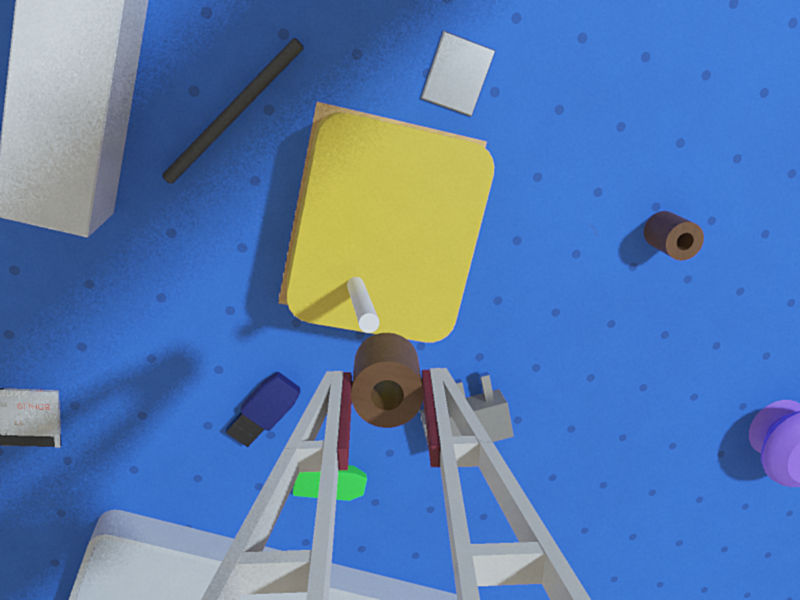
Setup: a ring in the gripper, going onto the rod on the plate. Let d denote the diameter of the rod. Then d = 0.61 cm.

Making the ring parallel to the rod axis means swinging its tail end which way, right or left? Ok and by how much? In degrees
right, 6.9°
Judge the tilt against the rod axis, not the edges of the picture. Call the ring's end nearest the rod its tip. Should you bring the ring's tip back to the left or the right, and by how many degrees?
The left, 6.9°
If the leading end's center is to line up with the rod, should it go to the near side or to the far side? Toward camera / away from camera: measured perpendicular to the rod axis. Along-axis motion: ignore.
far side
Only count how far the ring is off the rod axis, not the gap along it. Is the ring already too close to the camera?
Yes
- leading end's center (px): (386, 362)
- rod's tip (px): (369, 323)
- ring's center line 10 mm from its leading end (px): (386, 378)
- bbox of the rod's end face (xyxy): [359, 313, 379, 332]
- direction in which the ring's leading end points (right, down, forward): [-0.03, -0.29, 0.96]
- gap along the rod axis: 39.8 mm
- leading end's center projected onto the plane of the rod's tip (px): (368, 314)
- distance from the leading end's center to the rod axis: 2.7 mm
